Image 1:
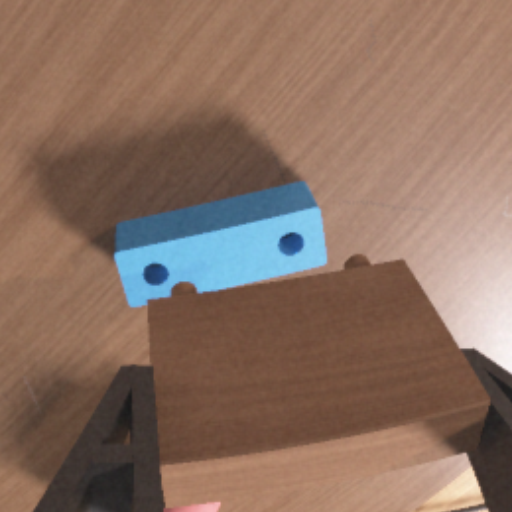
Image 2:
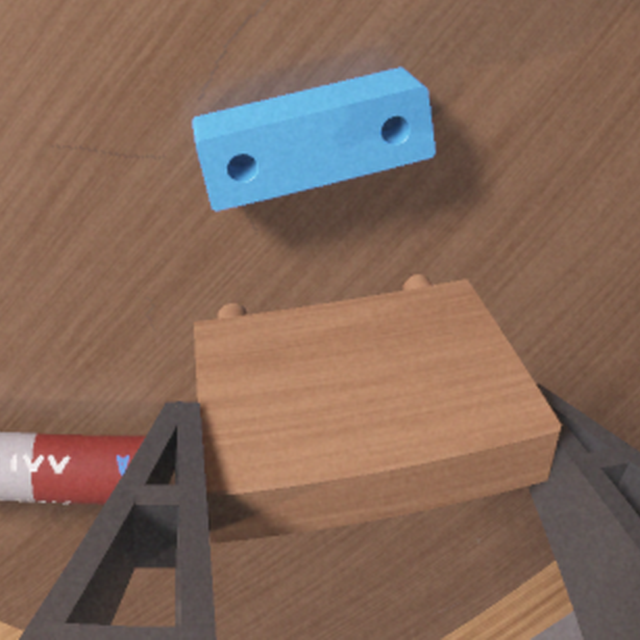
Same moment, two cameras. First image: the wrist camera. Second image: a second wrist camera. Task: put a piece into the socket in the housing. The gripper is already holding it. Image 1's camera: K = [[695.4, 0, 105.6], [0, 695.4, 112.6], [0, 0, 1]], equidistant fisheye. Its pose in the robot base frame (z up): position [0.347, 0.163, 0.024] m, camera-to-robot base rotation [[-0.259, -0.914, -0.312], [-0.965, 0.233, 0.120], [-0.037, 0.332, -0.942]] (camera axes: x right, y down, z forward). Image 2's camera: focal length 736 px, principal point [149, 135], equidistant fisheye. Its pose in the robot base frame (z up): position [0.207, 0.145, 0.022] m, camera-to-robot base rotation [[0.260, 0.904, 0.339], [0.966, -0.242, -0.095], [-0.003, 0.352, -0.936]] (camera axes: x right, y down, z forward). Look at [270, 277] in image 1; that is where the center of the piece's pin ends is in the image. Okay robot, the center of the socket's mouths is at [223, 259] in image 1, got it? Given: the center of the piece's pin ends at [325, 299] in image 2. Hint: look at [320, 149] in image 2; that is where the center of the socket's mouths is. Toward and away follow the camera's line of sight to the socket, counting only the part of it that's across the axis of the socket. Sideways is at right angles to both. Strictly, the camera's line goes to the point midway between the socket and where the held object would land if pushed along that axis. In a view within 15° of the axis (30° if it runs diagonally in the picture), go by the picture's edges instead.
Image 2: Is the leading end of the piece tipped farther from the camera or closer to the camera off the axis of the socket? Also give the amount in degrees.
farther, 1 degree

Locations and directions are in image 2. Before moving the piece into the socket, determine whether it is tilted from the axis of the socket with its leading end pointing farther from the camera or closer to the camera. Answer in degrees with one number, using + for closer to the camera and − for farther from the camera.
-1

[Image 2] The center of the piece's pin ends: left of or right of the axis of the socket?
left

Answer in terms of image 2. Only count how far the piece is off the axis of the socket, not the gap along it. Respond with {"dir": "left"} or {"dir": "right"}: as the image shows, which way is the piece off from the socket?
{"dir": "left"}

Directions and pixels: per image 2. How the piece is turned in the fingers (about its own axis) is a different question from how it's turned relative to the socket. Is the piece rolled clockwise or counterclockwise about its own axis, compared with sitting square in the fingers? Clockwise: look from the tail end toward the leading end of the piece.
counterclockwise

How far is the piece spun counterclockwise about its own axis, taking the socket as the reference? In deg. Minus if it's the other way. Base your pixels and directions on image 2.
-6

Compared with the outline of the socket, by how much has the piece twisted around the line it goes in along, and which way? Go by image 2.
Clockwise, 6°.

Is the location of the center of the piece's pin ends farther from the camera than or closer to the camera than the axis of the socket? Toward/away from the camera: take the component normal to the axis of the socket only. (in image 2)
farther

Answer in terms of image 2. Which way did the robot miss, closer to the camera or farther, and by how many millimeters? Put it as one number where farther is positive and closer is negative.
+11 mm

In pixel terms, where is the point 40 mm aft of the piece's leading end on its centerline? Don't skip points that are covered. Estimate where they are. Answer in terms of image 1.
[324, 446]

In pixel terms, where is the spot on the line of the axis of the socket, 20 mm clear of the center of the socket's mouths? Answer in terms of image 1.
[234, 312]

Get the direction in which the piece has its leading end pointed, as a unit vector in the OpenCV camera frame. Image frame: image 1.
[0.02, -0.34, 0.94]

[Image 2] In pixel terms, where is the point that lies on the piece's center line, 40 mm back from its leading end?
[384, 477]

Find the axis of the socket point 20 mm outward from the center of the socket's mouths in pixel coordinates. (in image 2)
[345, 193]

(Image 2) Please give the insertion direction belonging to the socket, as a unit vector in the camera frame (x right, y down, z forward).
[0.00, -0.35, 0.94]

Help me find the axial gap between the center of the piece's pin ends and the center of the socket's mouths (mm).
30 mm

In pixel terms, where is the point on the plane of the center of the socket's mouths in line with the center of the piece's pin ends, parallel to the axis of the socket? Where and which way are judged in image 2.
[294, 217]

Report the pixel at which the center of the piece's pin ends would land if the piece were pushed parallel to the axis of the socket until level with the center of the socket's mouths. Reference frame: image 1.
[246, 201]

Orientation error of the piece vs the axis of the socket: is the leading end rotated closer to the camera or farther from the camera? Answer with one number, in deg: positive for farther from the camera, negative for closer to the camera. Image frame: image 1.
-1
